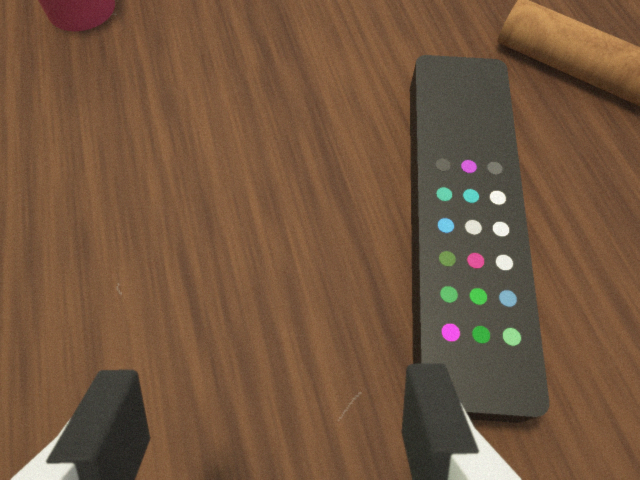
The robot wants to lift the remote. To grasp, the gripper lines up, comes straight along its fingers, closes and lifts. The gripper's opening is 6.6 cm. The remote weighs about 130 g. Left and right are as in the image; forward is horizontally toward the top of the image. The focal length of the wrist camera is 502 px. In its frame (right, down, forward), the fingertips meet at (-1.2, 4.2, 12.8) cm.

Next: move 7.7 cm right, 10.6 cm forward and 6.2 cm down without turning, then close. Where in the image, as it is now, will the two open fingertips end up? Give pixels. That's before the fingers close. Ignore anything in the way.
(389, 184) and (531, 182)

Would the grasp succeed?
Yes

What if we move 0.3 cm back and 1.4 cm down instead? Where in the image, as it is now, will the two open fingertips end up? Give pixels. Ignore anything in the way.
(158, 426) and (396, 420)

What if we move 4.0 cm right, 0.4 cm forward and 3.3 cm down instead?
(303, 407) and (509, 402)

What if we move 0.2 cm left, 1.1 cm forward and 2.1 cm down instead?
(166, 378) and (384, 373)
